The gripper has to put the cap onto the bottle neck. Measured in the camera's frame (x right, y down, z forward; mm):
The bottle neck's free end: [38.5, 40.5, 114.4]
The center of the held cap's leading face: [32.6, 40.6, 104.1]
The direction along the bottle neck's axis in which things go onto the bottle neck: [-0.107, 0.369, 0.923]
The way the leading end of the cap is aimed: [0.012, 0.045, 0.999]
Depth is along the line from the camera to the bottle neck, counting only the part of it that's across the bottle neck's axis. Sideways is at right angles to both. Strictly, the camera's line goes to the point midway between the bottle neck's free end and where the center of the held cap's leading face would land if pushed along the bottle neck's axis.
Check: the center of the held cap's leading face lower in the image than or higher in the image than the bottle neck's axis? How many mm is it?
lower, 4 mm
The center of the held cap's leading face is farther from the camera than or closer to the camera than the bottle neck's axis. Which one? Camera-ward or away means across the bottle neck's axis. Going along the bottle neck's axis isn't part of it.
closer
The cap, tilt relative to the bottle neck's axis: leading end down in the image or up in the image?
up
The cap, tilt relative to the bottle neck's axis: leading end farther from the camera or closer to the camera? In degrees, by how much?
farther, 8.1°
